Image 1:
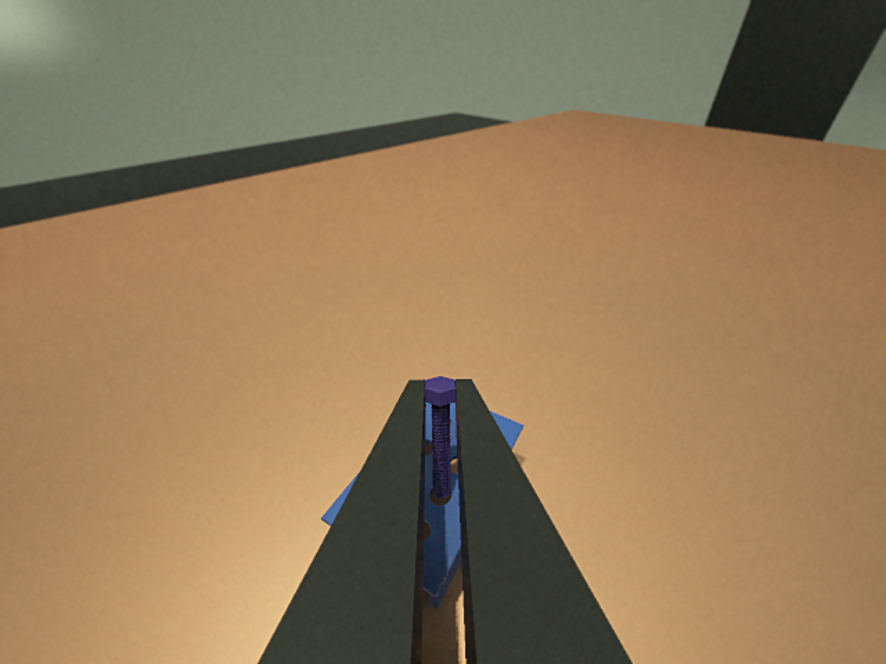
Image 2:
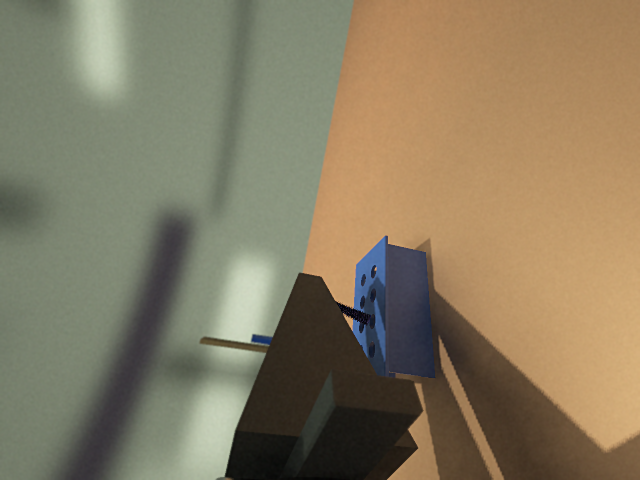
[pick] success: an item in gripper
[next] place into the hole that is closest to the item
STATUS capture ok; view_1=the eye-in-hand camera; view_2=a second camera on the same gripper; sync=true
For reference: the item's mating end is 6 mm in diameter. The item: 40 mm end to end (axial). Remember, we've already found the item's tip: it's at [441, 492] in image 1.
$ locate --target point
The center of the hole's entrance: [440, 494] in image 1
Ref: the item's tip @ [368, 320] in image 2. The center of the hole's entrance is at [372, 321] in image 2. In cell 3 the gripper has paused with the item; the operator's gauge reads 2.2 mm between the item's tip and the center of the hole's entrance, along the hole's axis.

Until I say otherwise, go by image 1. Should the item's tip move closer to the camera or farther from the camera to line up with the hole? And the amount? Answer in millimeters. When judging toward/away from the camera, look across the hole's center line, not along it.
Farther, 0.2 mm
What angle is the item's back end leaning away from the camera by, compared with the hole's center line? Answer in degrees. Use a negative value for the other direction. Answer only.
20
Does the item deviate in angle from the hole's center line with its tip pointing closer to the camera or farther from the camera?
Closer
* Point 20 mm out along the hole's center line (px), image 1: [439, 460]
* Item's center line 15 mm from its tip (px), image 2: [340, 308]
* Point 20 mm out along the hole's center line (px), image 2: [333, 314]
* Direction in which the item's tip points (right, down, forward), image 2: [0.92, 0.37, -0.13]
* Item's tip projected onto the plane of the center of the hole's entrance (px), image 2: [372, 321]
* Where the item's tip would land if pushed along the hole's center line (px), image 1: [441, 495]
